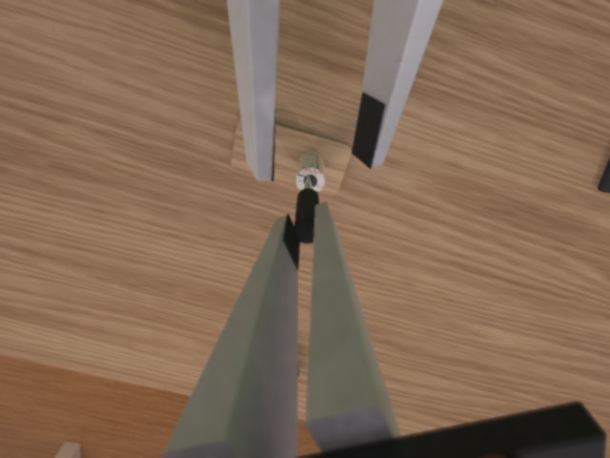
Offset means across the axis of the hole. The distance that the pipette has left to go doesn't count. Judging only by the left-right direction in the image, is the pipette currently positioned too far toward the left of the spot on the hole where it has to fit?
Yes
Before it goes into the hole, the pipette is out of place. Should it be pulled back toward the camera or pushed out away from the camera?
Pushed out
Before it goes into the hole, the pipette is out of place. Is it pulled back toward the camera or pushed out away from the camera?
Pulled back
